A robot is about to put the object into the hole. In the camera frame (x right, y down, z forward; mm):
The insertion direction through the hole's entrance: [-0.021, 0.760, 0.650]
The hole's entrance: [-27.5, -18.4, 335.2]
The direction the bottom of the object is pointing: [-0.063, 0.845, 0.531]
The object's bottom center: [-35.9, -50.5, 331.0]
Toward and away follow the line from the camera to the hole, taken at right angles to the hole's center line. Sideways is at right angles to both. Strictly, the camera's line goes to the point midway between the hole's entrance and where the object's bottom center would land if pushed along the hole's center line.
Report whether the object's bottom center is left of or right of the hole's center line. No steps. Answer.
Left
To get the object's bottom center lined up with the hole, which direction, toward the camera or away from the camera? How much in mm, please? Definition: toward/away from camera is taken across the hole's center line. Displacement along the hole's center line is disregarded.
Toward, 18.4 mm
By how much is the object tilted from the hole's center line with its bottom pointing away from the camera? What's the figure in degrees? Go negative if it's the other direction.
-8
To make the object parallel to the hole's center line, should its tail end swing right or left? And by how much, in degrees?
Left, 3 degrees
